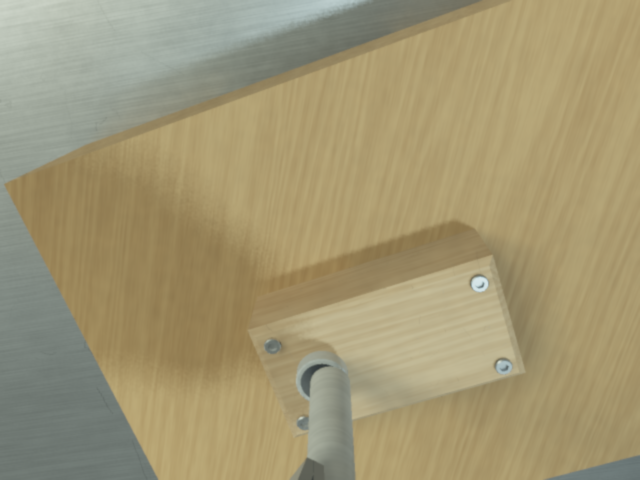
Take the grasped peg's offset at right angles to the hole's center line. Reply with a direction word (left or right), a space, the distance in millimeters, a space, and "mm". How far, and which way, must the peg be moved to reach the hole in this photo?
left 2.2 mm
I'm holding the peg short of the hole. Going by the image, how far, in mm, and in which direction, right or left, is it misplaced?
2.2 mm, right
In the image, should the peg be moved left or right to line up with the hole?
Left
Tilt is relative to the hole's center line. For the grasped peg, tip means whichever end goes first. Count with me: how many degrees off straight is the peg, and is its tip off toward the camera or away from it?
2 degrees, toward the camera.
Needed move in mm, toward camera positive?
-3.7 mm
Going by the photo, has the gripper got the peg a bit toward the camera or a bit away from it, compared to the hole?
A bit toward the camera, 3.7 mm.
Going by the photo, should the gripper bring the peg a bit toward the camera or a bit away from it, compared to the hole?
A bit away from the camera, 3.7 mm.
